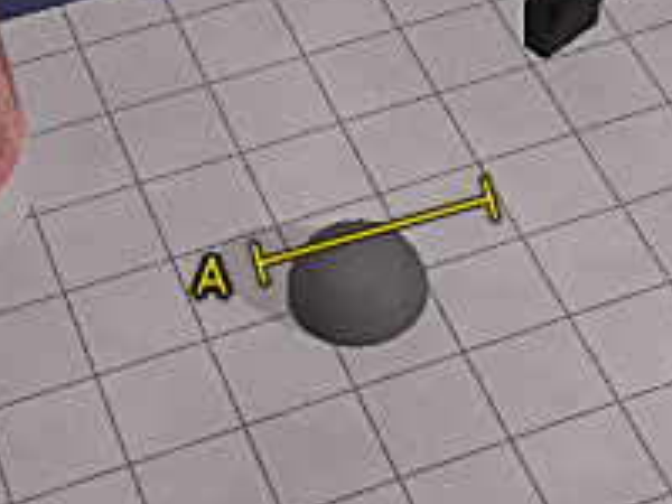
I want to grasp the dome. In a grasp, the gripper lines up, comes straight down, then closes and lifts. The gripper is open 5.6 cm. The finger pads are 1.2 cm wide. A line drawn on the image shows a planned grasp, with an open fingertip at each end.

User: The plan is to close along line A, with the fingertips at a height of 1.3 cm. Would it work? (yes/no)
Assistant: no
